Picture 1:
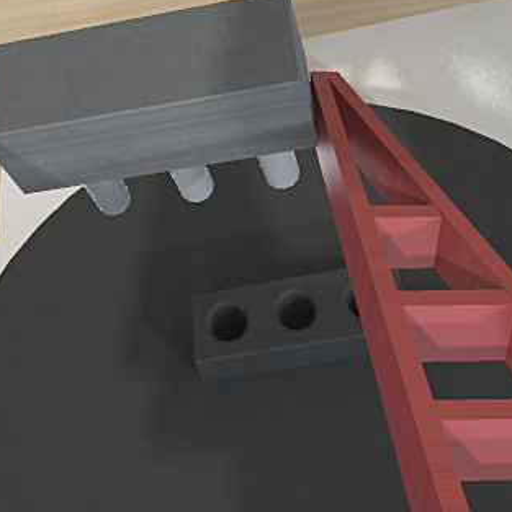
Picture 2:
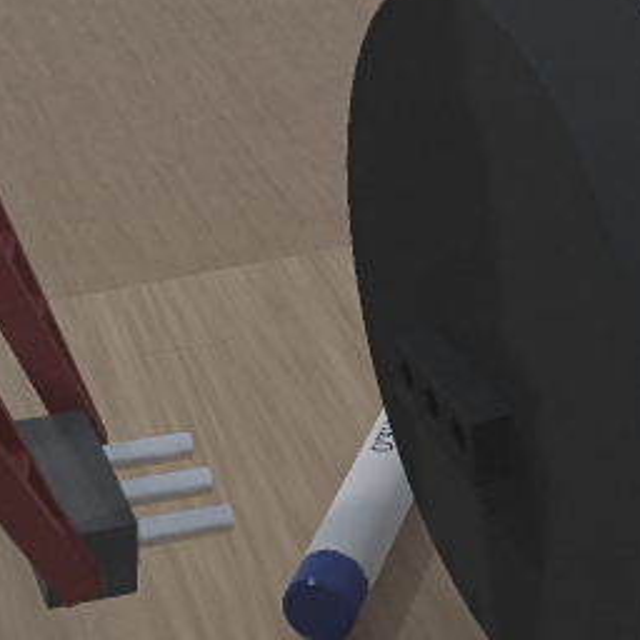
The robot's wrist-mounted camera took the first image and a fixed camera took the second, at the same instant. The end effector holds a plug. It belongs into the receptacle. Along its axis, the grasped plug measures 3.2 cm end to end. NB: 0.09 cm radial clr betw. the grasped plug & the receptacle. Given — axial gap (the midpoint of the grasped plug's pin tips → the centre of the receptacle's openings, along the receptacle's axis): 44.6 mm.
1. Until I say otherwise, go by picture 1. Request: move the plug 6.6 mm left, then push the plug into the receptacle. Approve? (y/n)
No. That move goes the wrong way. Swing the plug's tail end 6° away from the camera, pivoting on its leading end. Shift the plug 6.6 mm right. Then guide it straight in.
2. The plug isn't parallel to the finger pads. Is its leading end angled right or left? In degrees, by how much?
right, 15°
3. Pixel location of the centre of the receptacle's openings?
(295, 310)
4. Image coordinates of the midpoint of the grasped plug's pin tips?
(197, 186)
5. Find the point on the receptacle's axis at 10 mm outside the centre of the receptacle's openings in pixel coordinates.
(285, 283)
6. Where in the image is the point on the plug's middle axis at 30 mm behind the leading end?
(139, 72)
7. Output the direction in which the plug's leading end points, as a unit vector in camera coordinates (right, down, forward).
[0.25, 0.57, 0.78]
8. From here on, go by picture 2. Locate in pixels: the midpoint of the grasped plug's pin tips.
(208, 480)
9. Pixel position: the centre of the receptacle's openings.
(431, 408)
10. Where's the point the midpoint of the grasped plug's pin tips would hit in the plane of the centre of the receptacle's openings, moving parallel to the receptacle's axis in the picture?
(445, 418)
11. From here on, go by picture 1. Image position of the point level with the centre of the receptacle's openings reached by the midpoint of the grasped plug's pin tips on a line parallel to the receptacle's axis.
(259, 323)
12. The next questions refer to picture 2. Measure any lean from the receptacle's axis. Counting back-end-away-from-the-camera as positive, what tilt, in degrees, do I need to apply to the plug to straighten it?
3 degrees
